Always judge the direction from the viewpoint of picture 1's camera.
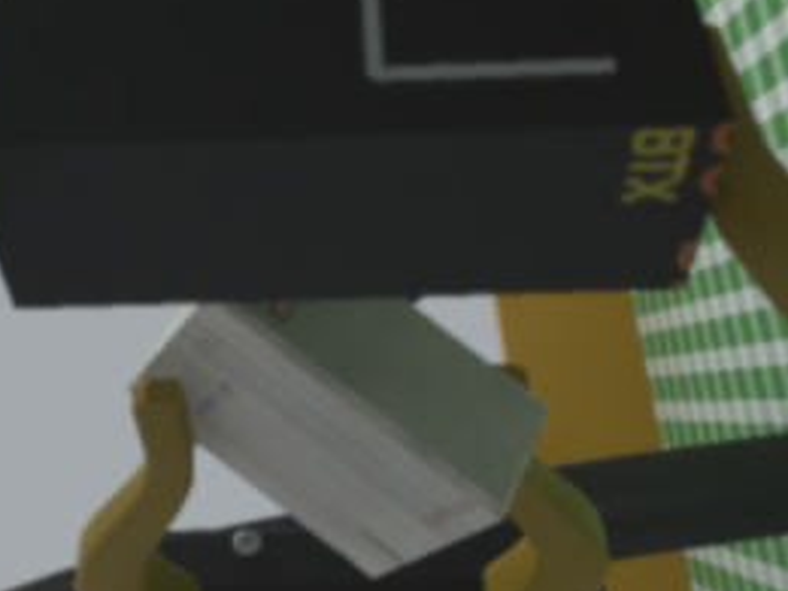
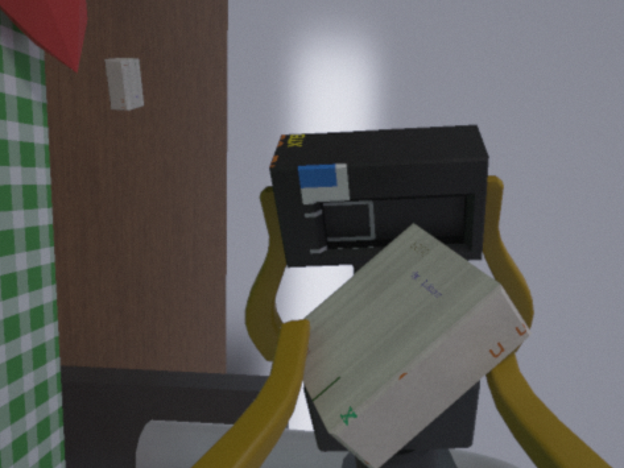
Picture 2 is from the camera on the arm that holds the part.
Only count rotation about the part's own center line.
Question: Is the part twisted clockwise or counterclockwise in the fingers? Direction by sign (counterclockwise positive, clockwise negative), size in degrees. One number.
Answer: -33

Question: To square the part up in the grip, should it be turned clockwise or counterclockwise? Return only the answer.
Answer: Counterclockwise
